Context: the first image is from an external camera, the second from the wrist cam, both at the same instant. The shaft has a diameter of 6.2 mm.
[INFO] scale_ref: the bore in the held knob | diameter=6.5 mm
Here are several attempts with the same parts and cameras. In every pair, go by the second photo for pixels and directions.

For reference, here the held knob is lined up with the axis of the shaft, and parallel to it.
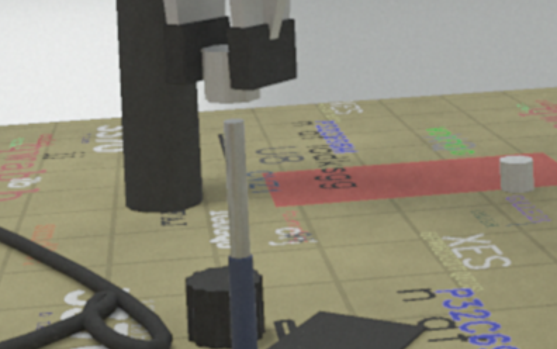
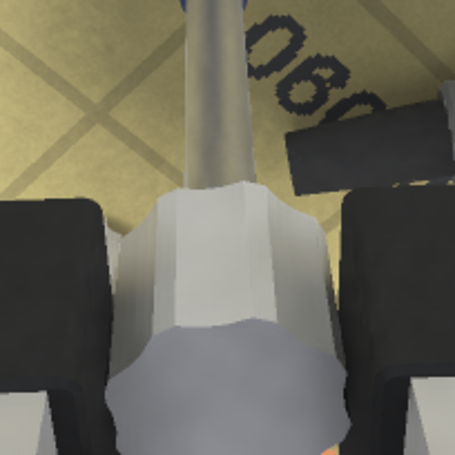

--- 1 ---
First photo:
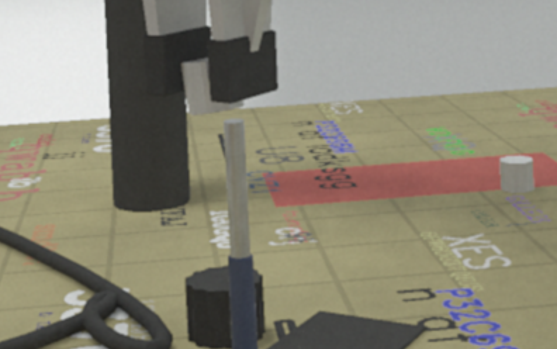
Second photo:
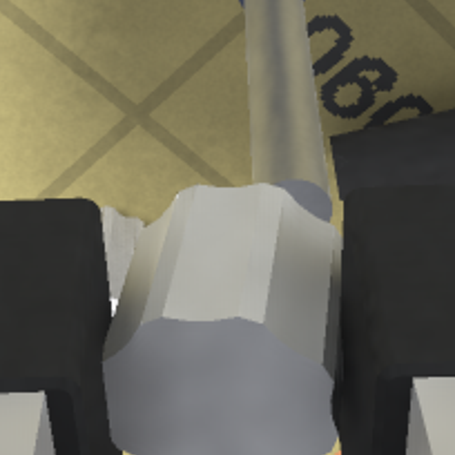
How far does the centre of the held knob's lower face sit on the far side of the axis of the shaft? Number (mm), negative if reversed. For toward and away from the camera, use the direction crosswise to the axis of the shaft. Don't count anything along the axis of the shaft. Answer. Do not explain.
2.6
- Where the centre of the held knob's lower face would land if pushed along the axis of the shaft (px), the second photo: [241, 240]
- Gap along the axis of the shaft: 3.4 mm

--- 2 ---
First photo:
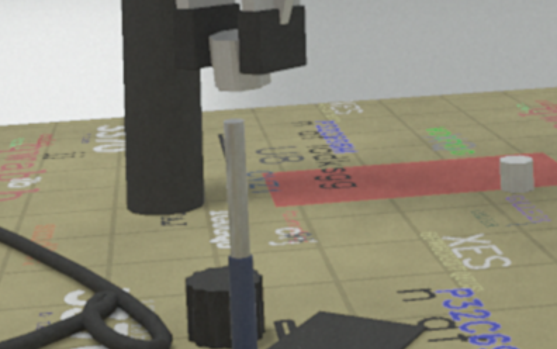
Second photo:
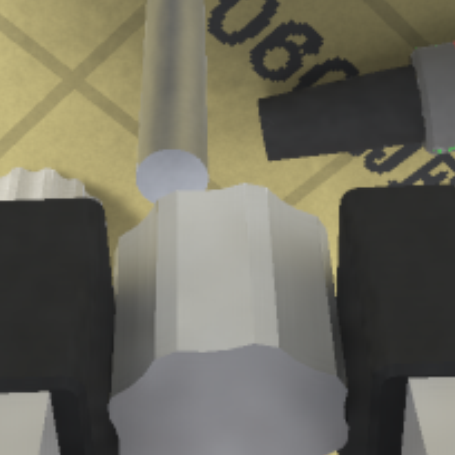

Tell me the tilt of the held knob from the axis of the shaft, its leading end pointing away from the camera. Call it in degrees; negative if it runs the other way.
-6

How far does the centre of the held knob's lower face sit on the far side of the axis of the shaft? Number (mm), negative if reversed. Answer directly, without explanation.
-0.2
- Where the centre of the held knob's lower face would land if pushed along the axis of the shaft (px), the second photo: [221, 176]
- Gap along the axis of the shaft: 11.1 mm
